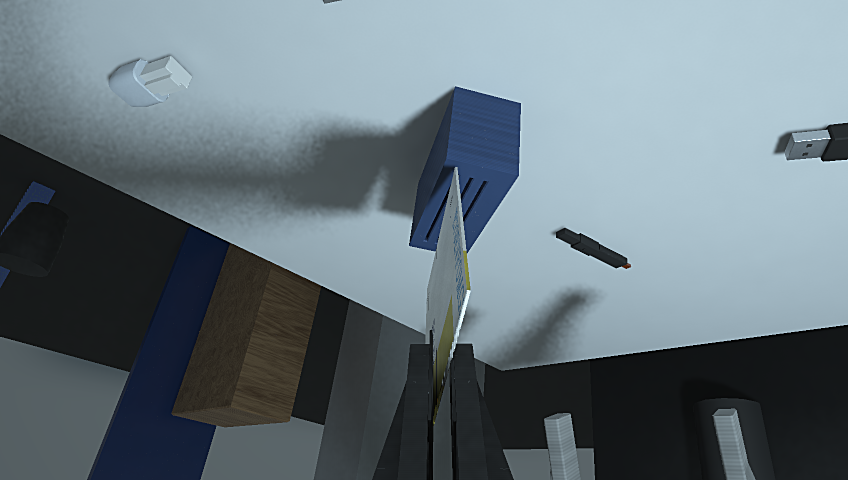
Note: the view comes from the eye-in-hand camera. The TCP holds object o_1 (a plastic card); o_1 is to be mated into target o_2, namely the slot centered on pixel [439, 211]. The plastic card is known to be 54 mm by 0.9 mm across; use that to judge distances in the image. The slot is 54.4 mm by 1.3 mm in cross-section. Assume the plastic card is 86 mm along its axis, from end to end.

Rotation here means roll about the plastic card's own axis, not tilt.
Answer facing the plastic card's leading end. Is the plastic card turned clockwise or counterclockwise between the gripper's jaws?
counterclockwise

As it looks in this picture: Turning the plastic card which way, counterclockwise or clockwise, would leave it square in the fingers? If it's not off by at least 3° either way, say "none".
counterclockwise
